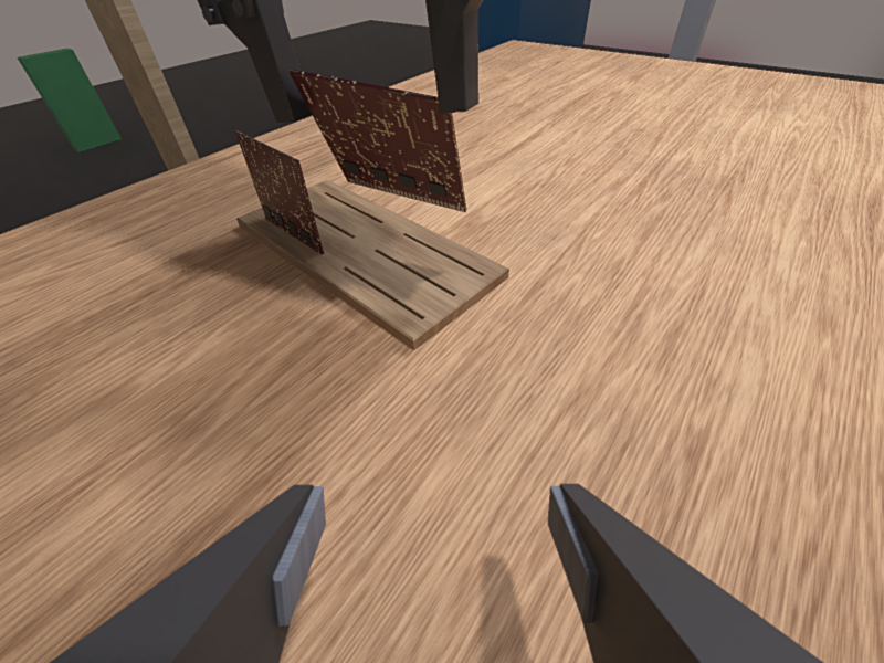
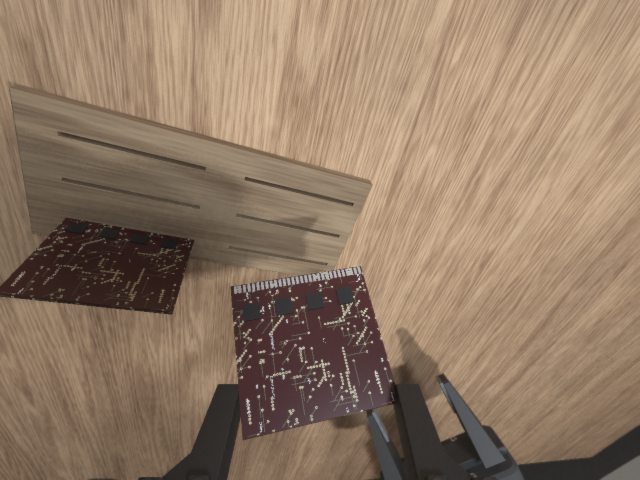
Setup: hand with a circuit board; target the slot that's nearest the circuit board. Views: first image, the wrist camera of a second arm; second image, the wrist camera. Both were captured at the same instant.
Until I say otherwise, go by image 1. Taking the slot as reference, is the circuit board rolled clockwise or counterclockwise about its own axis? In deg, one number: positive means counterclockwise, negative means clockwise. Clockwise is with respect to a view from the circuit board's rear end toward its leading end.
+19
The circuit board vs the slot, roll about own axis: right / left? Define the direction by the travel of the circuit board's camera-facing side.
Right
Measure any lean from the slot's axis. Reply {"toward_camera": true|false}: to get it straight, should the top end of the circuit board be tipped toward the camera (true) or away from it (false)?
{"toward_camera": false}
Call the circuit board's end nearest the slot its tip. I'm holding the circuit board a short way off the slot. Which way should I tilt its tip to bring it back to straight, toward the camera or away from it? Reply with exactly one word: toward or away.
toward
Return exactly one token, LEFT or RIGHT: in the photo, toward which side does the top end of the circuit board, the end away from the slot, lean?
LEFT
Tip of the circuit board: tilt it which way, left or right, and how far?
9° to the left
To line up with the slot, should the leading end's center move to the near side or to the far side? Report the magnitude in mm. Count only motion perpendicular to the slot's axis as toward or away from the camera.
0.1 mm to the far side
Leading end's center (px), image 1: (405, 195)
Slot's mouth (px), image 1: (412, 270)
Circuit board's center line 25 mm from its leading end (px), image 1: (391, 158)
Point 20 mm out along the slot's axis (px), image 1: (409, 239)
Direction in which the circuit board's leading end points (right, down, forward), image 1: [0.14, 0.34, 0.93]
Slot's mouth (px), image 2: (290, 226)
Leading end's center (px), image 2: (297, 276)
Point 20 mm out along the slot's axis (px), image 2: (293, 246)
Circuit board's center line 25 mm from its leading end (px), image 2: (307, 329)
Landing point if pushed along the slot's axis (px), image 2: (290, 226)
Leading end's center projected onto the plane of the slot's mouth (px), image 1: (412, 271)
